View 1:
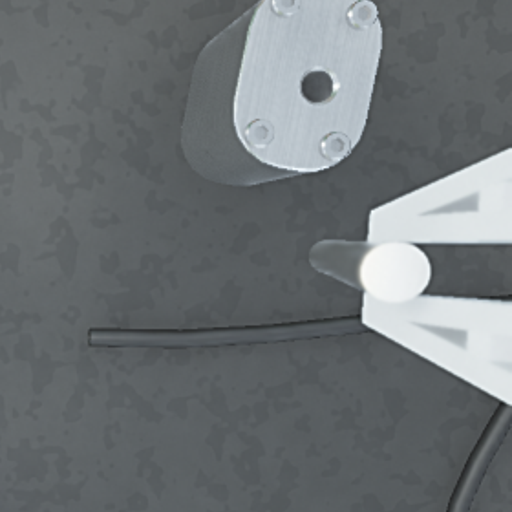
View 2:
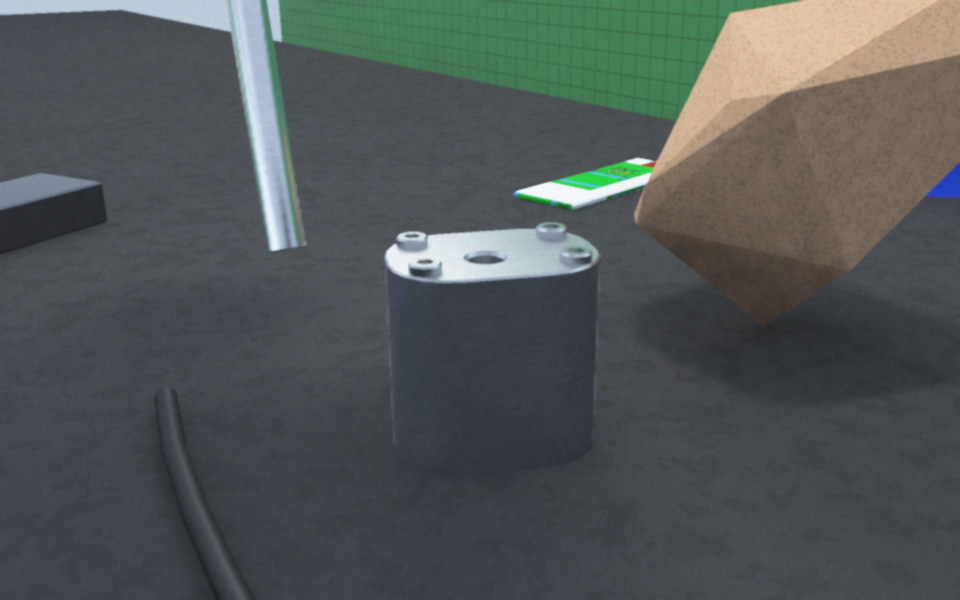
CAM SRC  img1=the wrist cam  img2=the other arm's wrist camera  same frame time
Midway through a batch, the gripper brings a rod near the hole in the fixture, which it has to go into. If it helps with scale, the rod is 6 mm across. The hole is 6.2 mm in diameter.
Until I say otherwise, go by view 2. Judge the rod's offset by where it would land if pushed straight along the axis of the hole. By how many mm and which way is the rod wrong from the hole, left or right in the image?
31.4 mm left

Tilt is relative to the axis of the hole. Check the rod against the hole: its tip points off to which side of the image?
Right

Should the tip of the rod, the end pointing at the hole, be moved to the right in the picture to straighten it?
No

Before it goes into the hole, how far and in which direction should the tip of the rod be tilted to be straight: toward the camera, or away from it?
19° away from the camera

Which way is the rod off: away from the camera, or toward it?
toward

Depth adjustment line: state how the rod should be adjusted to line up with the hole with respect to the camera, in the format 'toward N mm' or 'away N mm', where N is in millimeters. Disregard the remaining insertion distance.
away 8.8 mm
